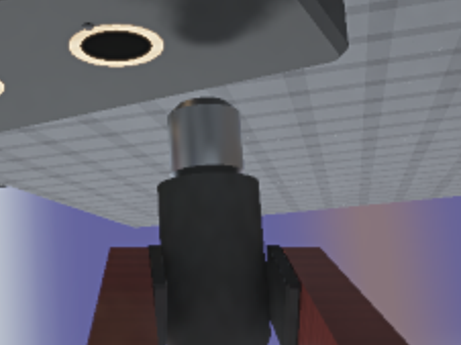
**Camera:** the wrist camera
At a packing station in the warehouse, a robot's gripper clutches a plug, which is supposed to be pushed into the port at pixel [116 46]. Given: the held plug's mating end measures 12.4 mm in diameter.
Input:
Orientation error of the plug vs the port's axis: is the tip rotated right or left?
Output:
left
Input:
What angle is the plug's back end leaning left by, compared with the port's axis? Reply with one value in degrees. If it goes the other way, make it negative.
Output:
-2
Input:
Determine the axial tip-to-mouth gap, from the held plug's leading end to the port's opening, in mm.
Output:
11.1
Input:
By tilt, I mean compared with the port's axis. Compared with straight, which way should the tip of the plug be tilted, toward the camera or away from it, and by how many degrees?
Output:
Away from the camera, 3°
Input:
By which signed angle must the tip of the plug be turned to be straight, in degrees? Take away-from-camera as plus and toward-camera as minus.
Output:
+3°
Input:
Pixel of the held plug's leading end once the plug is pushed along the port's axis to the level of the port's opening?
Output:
(200, 46)
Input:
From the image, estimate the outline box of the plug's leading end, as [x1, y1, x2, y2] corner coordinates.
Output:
[177, 97, 227, 113]
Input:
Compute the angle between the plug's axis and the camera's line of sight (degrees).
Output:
71
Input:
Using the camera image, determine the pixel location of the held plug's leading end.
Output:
(202, 105)
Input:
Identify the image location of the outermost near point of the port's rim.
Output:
(114, 29)
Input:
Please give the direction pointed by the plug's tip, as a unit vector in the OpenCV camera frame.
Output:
[-0.03, -0.96, 0.29]
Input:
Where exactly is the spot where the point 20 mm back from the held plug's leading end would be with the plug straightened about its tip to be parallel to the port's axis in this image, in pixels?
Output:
(206, 219)
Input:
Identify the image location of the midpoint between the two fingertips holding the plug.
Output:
(212, 274)
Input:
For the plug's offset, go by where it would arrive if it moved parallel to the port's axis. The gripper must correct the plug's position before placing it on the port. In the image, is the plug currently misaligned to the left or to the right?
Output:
To the right
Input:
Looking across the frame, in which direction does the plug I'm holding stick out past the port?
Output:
To the right.
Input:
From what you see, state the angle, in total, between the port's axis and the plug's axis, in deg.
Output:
3
